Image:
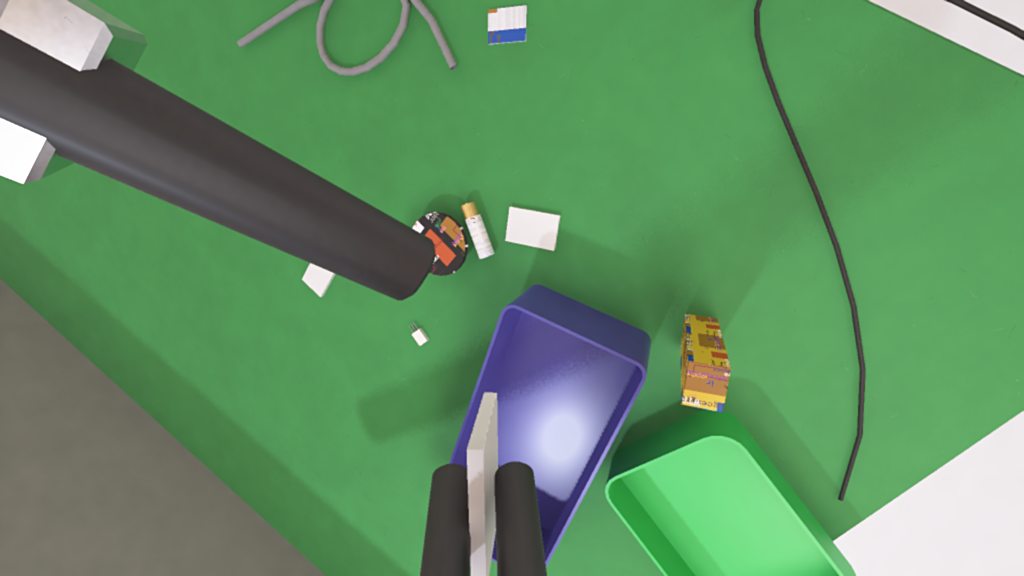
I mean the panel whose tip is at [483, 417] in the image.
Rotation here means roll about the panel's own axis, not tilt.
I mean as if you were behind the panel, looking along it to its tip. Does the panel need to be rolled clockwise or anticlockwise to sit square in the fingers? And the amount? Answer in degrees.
Clockwise, 8.7°
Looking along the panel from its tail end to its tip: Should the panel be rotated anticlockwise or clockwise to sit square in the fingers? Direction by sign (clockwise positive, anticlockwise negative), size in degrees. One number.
8.7
